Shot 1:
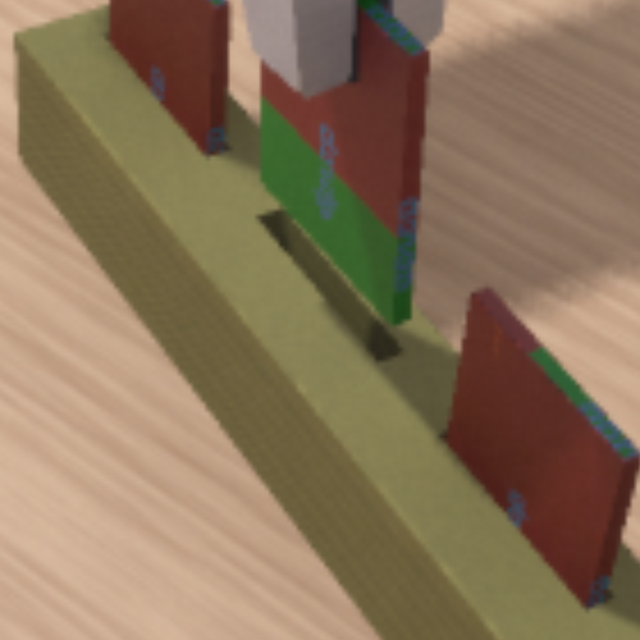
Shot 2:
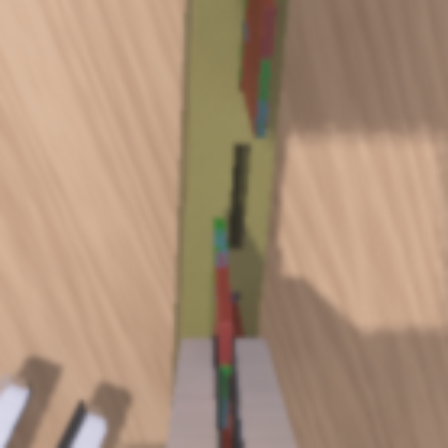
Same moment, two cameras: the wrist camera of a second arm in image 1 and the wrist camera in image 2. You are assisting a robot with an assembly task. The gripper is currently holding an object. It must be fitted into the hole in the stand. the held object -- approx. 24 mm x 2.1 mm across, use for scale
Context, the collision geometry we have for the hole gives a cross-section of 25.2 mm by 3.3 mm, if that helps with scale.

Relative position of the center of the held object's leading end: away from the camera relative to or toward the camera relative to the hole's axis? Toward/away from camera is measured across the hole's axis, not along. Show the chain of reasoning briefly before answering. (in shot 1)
Shot 1: leading end at [333, 250], hole at [328, 282]
Shot 2: leading end at [217, 267], hole at [238, 198]
Let g be the gap along the axis, d the offset away from shot 1's camera, and s the offset to the right in shot 1
s ≈ 0.2 mm
In shot 1 it looks 3.2 mm out along the axis: 0.74 g + 0.67 d = 3.2
In shot 2 it looks 12.4 mm out along the axis: 0.55 g - 0.56 d + 0.62 s = 12.4
Solving: g = 12.8 mm, d = -9.4 mm
Answer: toward
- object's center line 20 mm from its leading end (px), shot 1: [338, 88]
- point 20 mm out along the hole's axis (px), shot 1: [343, 131]
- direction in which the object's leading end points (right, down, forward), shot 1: [0.03, 0.63, 0.78]
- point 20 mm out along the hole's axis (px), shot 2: [251, 255]
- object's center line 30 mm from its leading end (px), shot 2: [223, 370]
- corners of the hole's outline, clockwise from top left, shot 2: [234, 143], [251, 143], [243, 249], [227, 249]
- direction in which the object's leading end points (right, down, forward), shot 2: [-0.01, -0.57, 0.82]
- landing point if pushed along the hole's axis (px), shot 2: [211, 230]
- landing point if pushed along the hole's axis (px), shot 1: [324, 344]
